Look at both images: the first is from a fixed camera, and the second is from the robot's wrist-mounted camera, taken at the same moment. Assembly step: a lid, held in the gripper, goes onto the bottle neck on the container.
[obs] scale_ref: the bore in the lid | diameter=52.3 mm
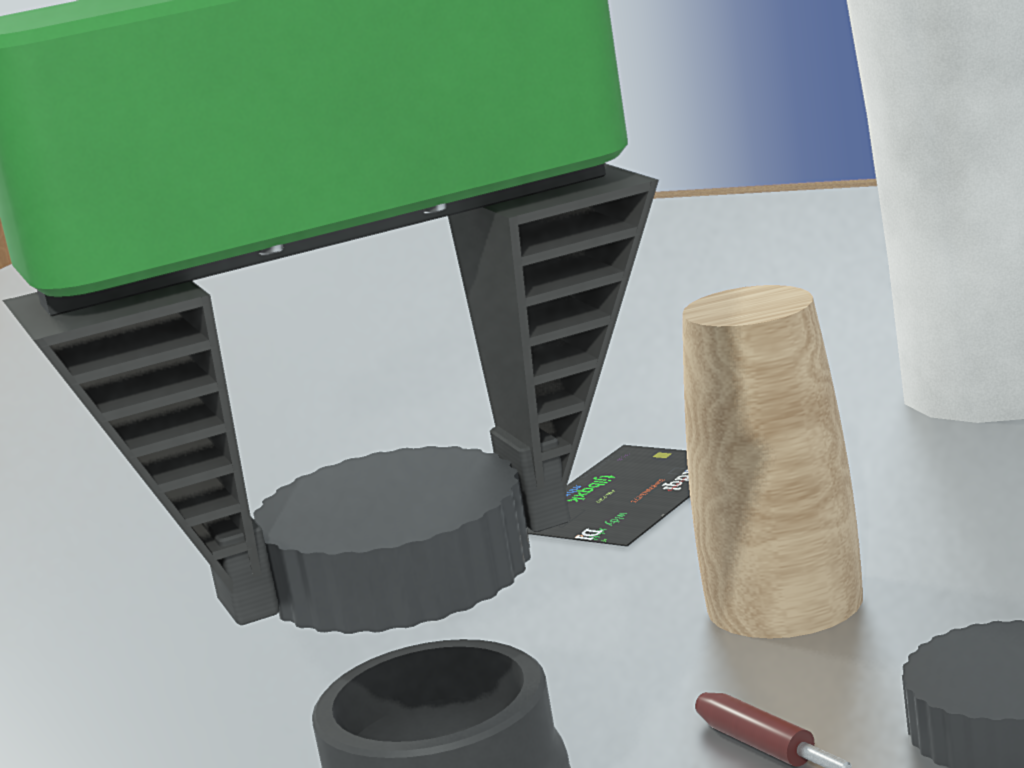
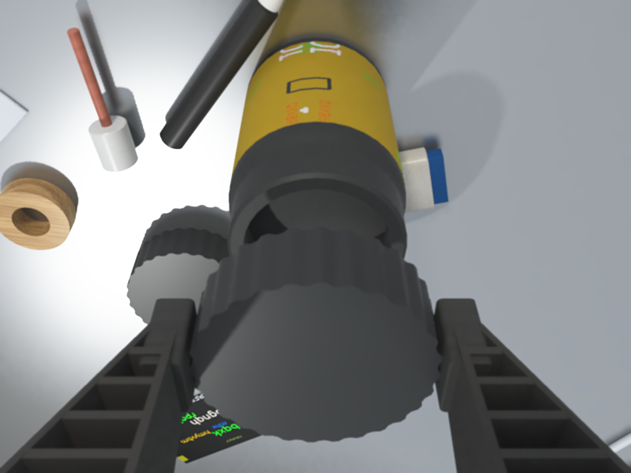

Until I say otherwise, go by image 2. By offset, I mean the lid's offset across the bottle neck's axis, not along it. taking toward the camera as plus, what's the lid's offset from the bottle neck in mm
+3 mm
